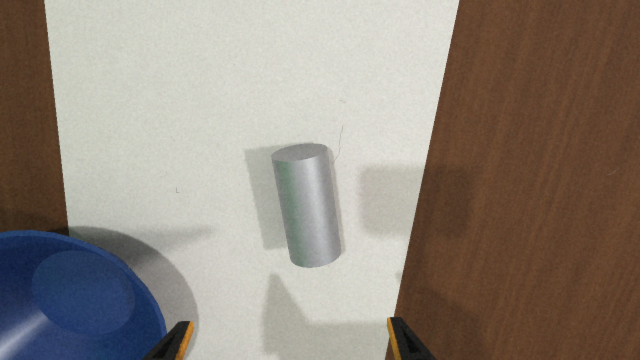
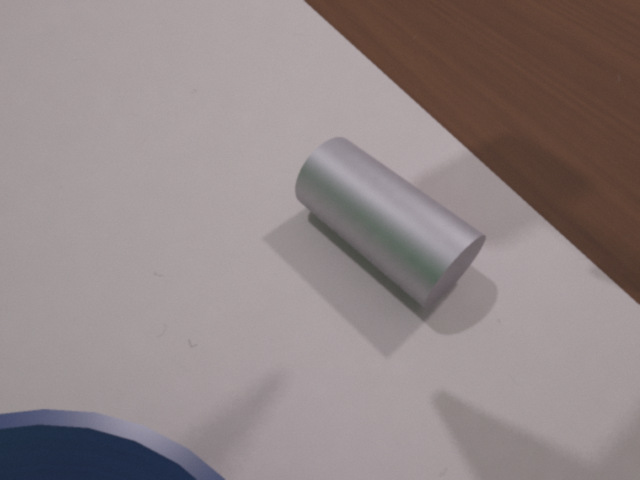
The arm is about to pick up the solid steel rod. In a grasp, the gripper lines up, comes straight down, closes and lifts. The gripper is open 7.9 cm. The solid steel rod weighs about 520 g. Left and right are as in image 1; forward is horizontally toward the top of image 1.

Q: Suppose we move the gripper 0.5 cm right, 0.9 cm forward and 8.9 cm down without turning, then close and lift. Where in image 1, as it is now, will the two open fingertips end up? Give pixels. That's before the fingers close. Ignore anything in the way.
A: (238, 213) and (370, 211)

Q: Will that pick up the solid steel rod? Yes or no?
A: No
